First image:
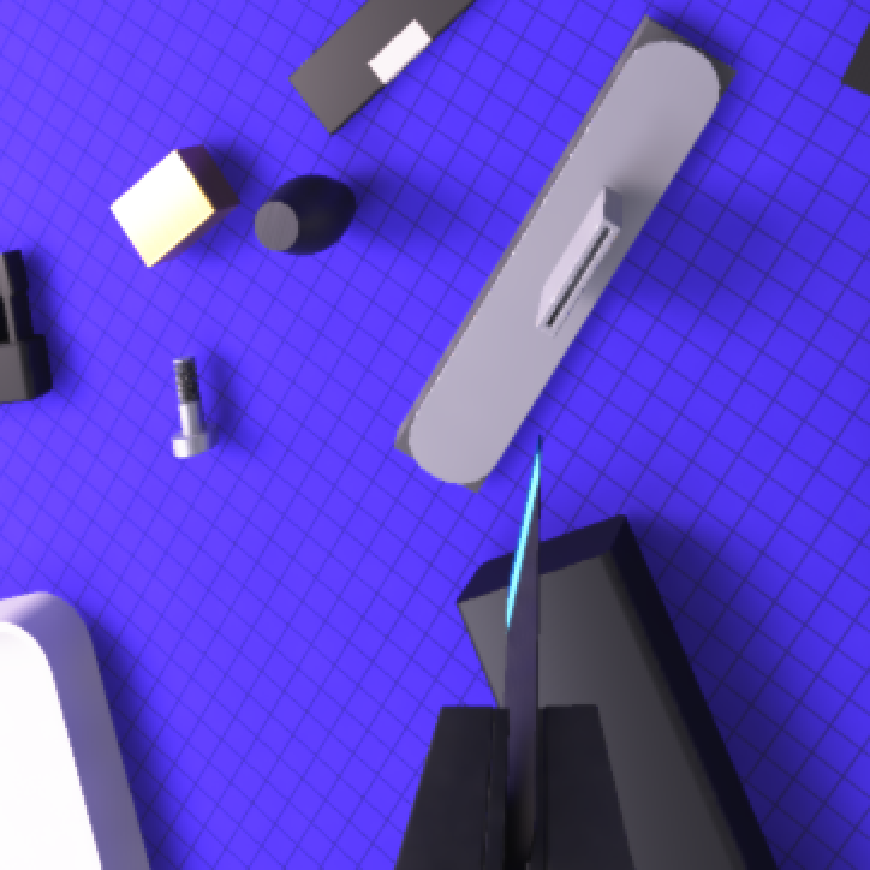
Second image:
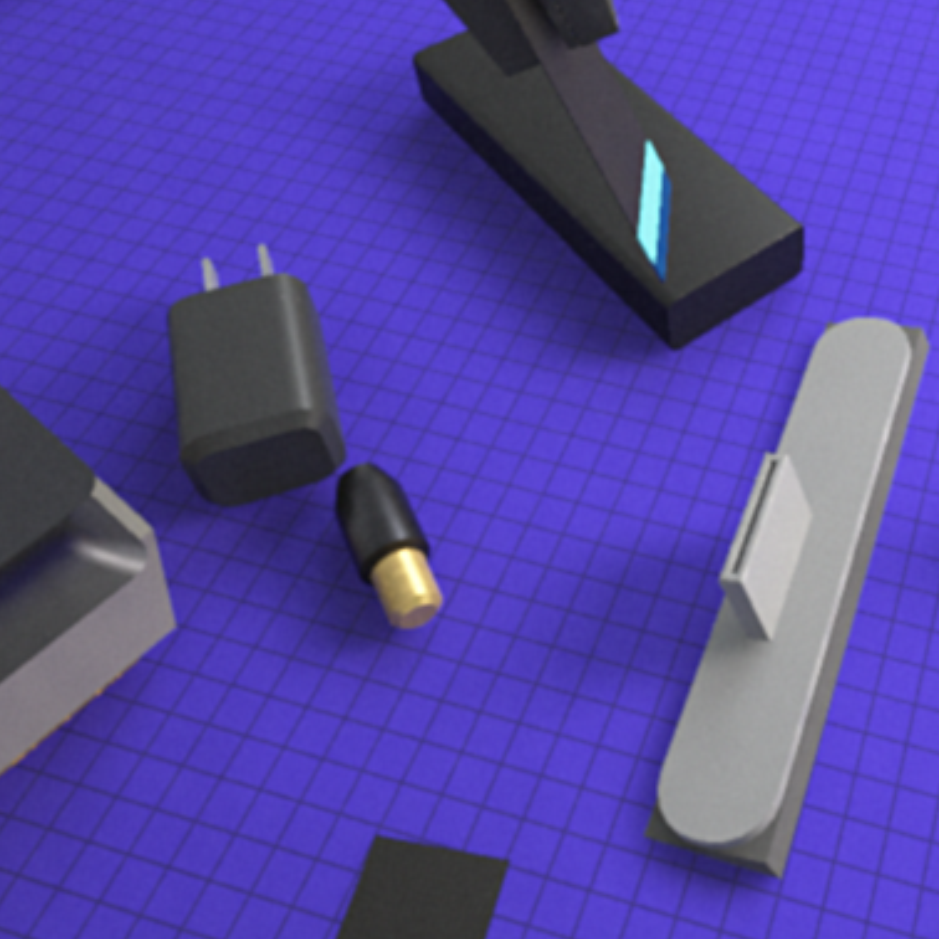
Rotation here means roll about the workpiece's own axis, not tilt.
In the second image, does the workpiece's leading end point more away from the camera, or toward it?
Away
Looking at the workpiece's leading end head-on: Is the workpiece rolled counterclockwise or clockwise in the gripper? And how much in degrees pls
Counterclockwise, 9°
